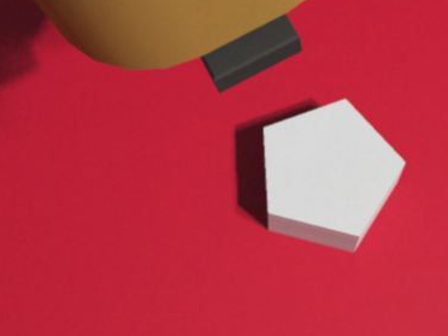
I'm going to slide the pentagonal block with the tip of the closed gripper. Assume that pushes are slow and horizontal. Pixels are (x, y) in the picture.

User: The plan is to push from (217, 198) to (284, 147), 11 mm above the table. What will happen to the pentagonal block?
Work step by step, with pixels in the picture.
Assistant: In the picture, it goes mostly right.
The center of mass is at (326, 176).
The push's line passes above the center of mass.
Pushing right, above the center of mass, turns it clockwise.
Answer: It slides, and turns clockwise by about 20° (seen from above).
